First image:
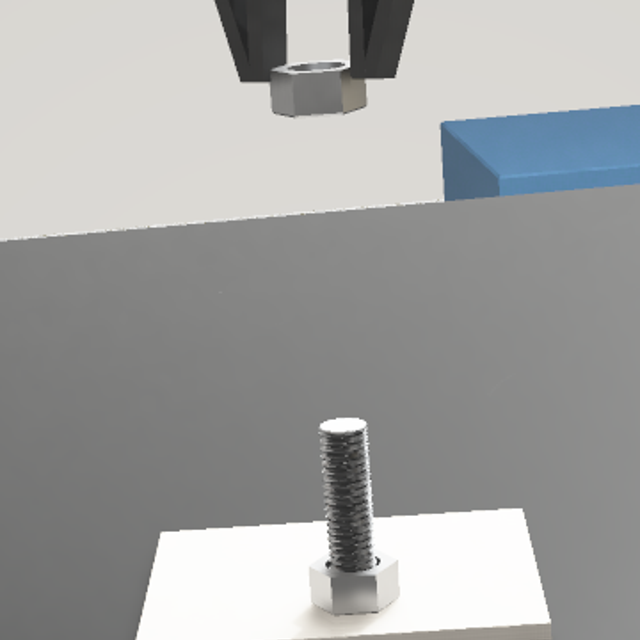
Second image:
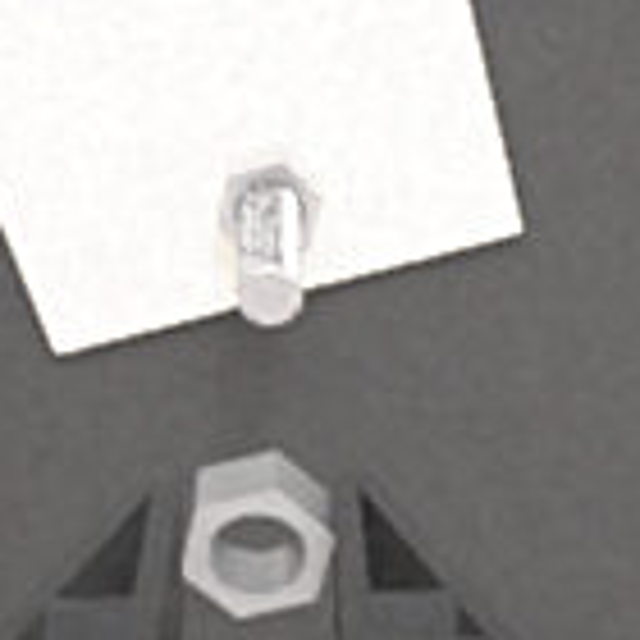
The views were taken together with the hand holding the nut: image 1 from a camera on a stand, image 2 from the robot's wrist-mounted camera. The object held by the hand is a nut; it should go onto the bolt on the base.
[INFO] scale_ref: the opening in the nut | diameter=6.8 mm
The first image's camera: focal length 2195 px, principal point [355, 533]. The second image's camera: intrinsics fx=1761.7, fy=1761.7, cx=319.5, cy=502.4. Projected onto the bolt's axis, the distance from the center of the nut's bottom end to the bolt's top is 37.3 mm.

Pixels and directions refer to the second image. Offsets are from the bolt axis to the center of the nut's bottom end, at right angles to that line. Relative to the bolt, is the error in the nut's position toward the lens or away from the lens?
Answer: Toward the lens
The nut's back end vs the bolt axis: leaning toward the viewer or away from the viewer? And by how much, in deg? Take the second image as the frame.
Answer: 0 degrees
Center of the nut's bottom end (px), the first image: [319, 110]
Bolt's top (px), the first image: [342, 424]
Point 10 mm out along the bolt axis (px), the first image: [337, 344]
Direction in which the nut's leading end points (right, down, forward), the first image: [0.07, 0.94, 0.33]
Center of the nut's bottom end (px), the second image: [257, 512]
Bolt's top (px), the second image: [269, 297]
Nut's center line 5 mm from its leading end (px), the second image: [257, 554]
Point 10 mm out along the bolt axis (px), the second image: [268, 351]
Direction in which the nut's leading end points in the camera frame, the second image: [-0.02, -0.56, 0.83]
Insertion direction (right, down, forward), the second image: [-0.02, -0.56, 0.83]
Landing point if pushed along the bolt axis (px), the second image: [260, 275]
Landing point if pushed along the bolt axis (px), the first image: [342, 419]
